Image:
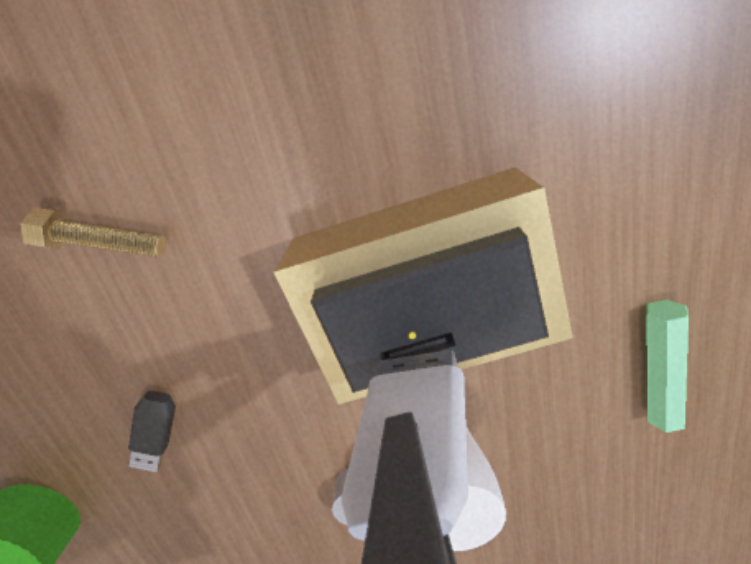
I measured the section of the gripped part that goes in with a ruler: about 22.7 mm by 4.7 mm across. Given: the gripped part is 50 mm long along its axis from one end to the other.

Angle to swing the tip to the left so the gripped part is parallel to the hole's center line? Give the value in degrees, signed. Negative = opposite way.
8
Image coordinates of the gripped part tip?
x=417, y=360
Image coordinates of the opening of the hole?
x=417, y=349
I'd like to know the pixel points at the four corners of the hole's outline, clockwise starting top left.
x=378, y=352, x=451, y=331, x=456, y=345, x=384, y=366
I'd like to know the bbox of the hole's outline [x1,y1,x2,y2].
[378, 331, 456, 366]
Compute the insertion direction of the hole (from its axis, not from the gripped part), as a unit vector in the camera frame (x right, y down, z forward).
[-0.04, -0.38, 0.92]
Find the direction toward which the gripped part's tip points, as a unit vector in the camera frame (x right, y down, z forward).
[0.10, -0.43, 0.90]
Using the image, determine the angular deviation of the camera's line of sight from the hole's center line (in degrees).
36
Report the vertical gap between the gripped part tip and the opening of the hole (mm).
4
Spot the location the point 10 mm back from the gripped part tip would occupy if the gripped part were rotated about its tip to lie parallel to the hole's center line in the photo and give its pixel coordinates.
x=420, y=383
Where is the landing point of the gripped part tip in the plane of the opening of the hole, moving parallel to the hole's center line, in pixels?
x=417, y=353
